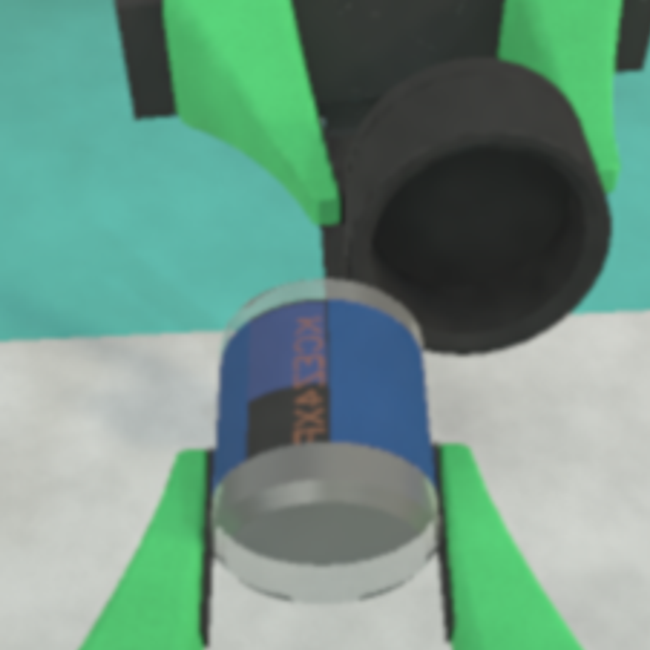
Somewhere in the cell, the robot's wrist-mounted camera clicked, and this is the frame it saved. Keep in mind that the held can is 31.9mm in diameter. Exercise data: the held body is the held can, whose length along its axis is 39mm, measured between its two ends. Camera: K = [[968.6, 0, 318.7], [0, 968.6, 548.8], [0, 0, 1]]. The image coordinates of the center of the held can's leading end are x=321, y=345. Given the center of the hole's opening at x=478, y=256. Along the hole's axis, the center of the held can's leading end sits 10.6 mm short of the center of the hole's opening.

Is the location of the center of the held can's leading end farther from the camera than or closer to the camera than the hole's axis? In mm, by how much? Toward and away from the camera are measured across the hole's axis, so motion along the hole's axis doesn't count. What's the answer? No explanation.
farther, 5.1 mm
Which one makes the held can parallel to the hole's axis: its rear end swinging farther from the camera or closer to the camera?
closer
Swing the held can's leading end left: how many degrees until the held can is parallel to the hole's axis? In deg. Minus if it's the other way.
1.0
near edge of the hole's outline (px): x=476, y=157
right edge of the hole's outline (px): x=588, y=241
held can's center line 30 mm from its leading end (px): x=324, y=501
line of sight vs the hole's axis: 36.4°
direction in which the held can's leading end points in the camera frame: [-0.01, -0.86, 0.51]
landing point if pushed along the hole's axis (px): x=320, y=303
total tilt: 7.0°
